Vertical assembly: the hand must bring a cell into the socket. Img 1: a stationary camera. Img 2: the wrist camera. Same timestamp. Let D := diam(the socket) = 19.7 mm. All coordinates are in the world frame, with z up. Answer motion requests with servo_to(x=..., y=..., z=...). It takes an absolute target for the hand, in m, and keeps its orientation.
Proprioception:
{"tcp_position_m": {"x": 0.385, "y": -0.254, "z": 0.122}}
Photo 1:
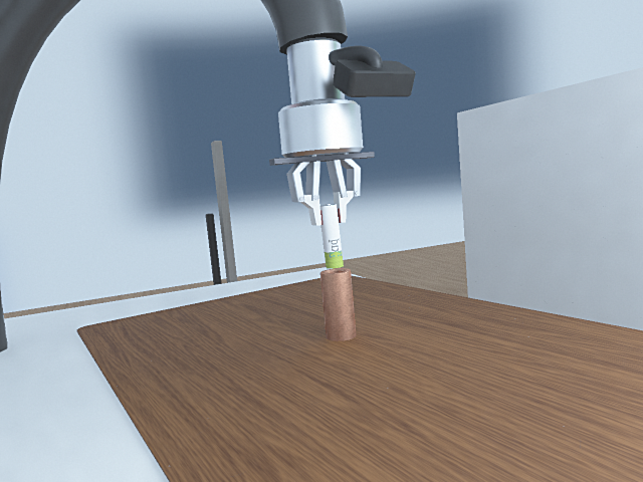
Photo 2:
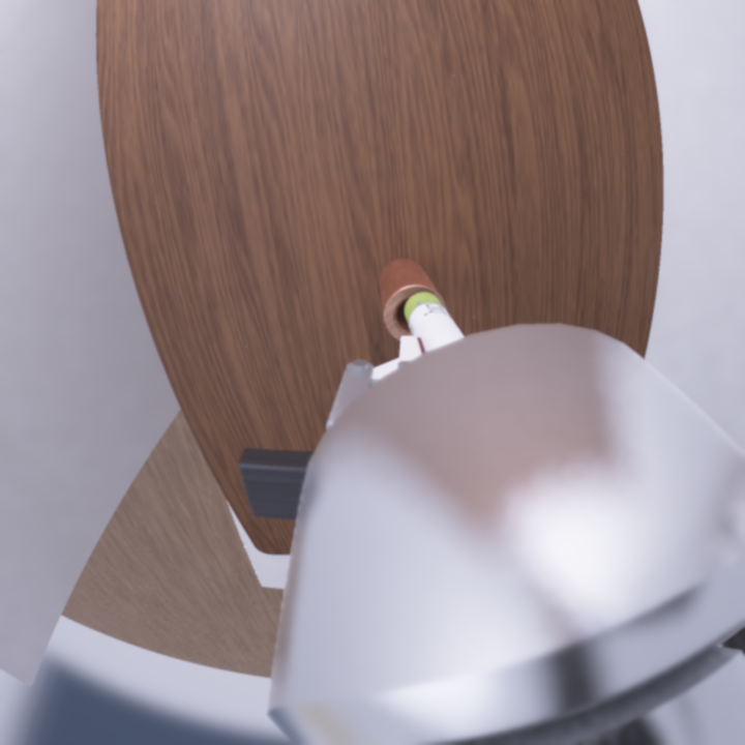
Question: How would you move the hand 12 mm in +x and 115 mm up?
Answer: servo_to(x=0.397, y=-0.254, z=0.237)
